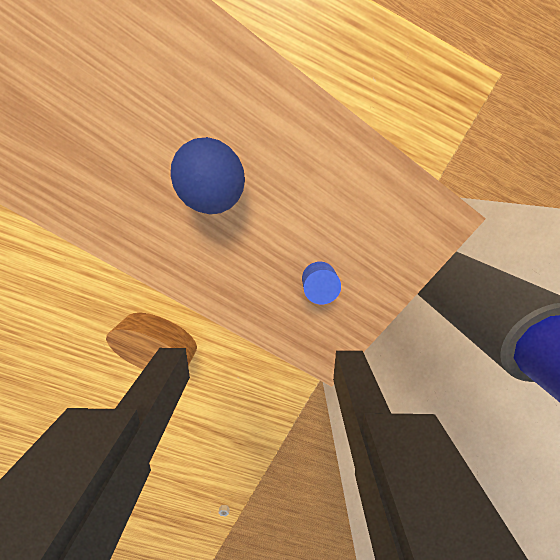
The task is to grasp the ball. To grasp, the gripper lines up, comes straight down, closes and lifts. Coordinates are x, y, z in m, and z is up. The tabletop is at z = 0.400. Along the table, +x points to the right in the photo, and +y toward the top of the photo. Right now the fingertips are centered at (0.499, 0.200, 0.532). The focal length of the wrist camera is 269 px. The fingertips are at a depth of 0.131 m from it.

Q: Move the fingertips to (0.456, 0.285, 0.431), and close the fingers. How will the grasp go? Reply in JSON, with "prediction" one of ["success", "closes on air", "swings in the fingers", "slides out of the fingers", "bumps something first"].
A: {"prediction": "success"}
